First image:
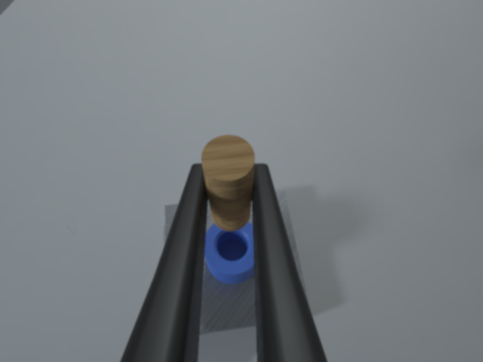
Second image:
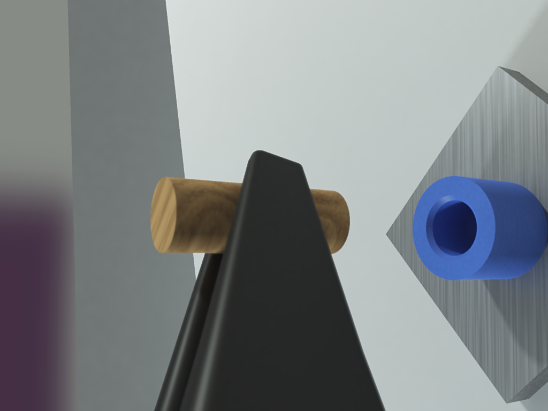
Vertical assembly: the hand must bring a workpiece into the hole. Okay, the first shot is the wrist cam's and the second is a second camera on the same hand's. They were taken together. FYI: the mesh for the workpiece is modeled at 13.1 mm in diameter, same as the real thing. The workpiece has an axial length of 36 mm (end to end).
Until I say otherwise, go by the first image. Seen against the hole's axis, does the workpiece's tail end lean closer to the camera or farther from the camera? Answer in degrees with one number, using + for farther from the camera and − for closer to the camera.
0

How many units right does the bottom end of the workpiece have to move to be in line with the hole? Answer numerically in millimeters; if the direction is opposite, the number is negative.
-0.1

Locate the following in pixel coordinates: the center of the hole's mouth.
(232, 244)

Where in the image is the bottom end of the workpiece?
(230, 212)

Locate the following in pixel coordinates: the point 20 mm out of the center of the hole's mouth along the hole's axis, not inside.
(231, 228)

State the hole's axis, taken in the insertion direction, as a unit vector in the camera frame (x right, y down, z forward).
[-0.01, 0.46, 0.89]

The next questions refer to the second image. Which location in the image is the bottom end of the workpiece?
(329, 222)

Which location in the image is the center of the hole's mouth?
(450, 227)

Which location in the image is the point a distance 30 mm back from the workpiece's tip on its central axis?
(194, 216)

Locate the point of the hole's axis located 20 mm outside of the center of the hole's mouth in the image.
(388, 224)

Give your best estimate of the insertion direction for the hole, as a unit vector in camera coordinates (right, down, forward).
[0.86, 0.05, 0.51]

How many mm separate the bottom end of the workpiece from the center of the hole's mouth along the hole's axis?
36.1 mm

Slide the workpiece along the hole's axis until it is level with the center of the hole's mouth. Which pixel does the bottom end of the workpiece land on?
(450, 227)

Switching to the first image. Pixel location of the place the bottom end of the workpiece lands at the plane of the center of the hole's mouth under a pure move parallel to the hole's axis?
(232, 244)
